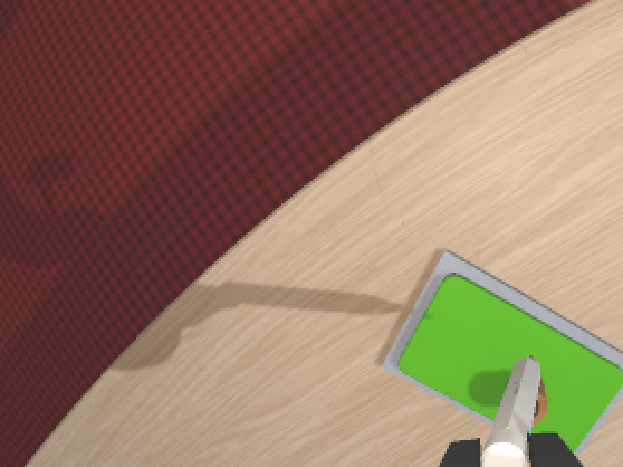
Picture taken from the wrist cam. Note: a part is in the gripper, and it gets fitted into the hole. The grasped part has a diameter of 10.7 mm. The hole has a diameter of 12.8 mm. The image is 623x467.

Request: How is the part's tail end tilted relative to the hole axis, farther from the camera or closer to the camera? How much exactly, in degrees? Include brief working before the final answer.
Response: Leading end at x=531, y=355
50 mm back along its center line: x=521, y=393
If it were straight, that would be at x=537, y=411
The difference has a component of 18.8 px closer to the camera
At about 2.83 px/mm, that's 18.8 / 2.83 = 6.6 mm
Its tail end leans asin(6.6 / 50) = 8° that way, so its leading end points farther from the camera
So: closer, 8°
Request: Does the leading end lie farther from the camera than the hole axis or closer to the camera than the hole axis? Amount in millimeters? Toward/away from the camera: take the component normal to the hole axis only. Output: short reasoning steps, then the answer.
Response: Leading end at x=531, y=355, hole at x=526, y=408
Gap along the axis ≈ 32.7 mm
Pushed straight in, it lands at x=528, y=330
Its miss has a component of 77.4 px closer to the camera
Scale that way ≈ 1.98 px/mm
Offset = 77.4 / 1.98 = 39.1 mm
So: closer, 39.1 mm
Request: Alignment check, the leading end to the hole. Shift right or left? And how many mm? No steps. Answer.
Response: left, 4.2 mm
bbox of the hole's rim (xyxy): [513, 396, 539, 419]
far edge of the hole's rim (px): x=527, y=419
